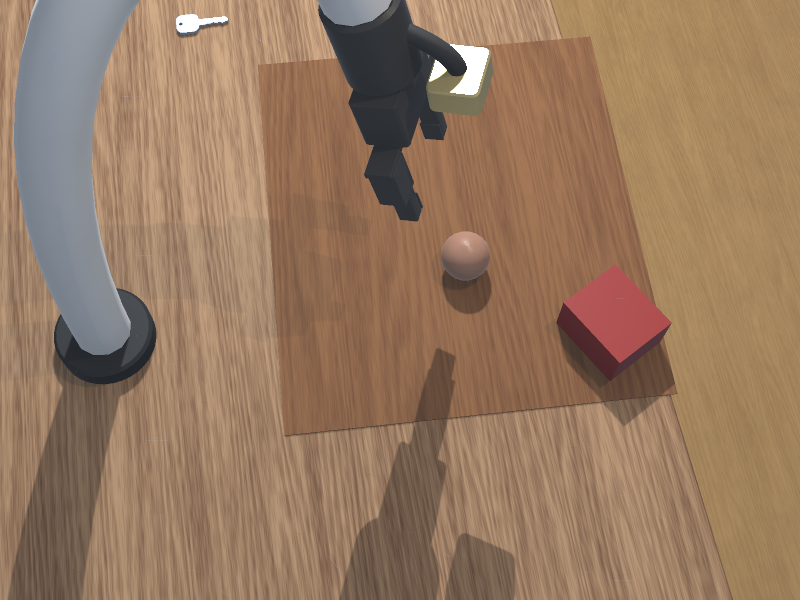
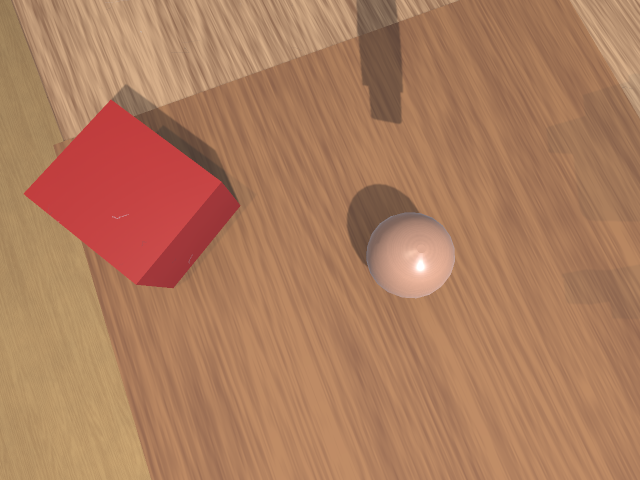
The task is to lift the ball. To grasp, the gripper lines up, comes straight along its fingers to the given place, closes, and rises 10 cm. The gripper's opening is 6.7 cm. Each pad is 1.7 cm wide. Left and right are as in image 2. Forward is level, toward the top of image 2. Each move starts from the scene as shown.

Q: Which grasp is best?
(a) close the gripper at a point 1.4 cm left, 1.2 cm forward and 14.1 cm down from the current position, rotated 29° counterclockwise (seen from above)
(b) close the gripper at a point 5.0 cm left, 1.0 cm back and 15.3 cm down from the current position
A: (b)

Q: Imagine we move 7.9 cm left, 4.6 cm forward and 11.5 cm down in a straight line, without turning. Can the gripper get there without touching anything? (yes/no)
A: yes

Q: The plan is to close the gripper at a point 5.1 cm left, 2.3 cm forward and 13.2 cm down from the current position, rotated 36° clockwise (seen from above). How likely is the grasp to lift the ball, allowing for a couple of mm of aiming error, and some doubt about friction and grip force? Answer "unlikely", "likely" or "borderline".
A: unlikely

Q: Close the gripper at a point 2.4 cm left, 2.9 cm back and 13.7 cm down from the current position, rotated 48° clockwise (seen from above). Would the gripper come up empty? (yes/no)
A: yes

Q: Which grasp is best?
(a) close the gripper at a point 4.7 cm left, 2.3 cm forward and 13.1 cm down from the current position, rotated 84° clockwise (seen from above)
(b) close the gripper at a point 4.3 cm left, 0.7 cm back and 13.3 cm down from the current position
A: (b)

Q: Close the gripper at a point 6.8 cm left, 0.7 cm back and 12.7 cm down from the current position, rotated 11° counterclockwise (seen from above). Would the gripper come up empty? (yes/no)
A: yes
